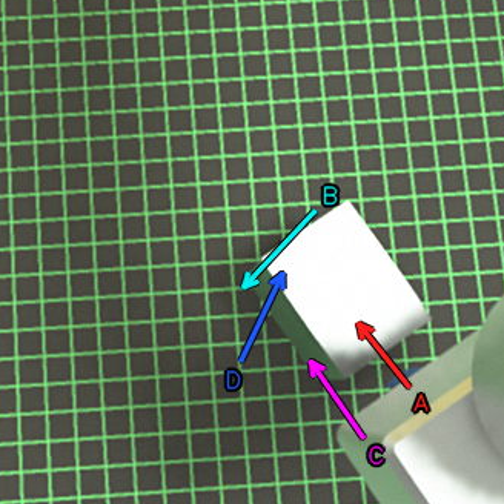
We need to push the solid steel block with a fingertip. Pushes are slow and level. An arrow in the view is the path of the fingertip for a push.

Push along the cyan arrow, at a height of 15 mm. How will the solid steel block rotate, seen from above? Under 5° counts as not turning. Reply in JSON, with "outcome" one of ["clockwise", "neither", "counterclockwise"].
{"outcome": "counterclockwise"}
